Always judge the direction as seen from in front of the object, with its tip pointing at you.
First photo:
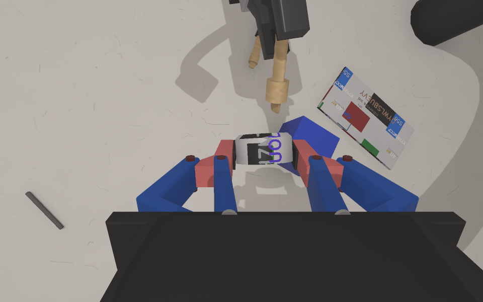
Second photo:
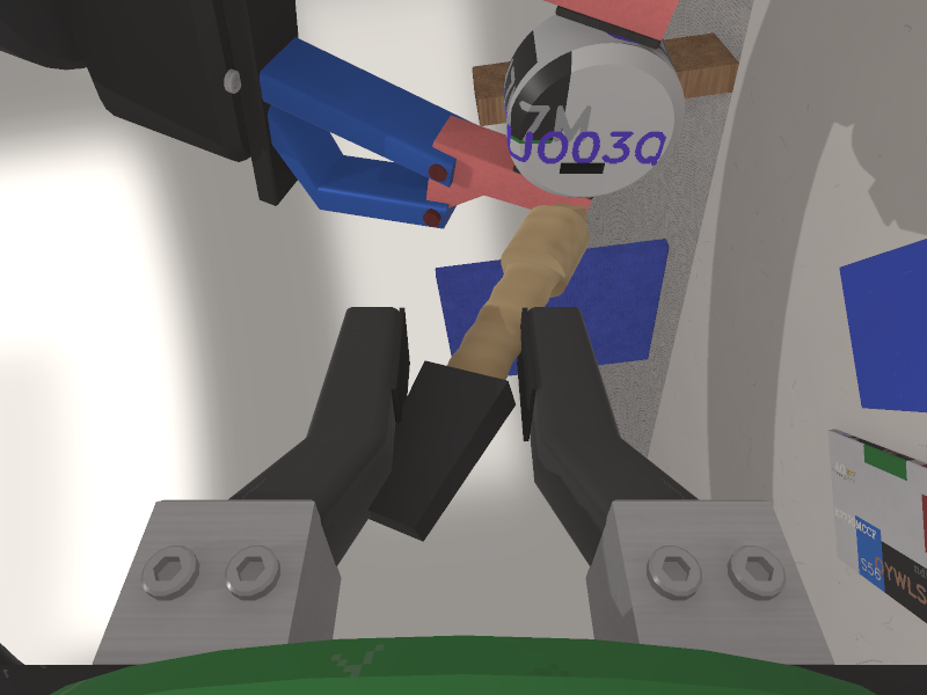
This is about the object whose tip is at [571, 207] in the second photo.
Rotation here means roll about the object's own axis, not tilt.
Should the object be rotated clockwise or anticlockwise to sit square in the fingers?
anticlockwise

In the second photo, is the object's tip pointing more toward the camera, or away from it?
away
